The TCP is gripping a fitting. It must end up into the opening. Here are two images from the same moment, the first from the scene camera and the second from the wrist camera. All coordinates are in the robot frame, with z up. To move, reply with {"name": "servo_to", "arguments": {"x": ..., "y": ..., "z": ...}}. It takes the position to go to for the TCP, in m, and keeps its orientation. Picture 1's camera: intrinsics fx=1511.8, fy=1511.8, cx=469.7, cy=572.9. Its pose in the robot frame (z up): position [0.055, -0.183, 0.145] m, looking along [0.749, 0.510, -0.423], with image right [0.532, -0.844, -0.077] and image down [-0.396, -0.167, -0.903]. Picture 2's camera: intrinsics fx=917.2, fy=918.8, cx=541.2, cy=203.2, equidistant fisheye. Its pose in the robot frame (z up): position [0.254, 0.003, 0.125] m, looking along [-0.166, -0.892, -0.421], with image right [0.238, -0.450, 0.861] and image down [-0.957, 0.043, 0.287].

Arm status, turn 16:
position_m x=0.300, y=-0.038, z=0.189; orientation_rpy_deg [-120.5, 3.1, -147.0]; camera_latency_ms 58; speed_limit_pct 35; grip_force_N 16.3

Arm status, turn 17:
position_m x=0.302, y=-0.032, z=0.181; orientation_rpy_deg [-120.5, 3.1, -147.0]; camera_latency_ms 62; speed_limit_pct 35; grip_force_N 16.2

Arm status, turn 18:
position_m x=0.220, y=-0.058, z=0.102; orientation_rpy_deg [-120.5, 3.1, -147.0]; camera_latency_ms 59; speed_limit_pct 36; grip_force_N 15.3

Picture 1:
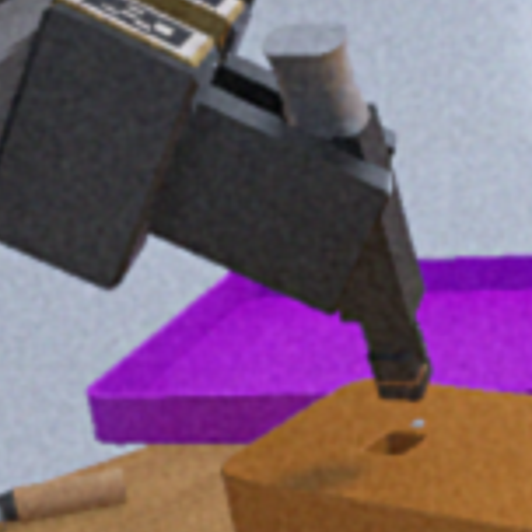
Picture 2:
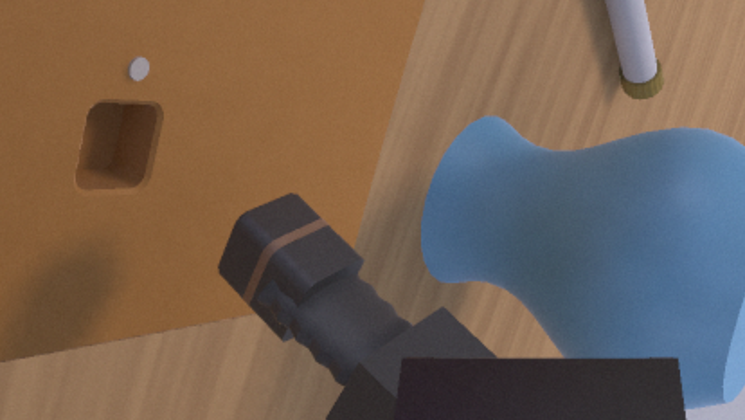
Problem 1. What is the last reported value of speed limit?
36%

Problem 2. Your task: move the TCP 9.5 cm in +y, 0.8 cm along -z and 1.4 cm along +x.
{"name": "servo_to", "arguments": {"x": 0.234, "y": 0.037, "z": 0.094}}

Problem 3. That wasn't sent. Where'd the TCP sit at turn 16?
x=0.300, y=-0.038, z=0.189
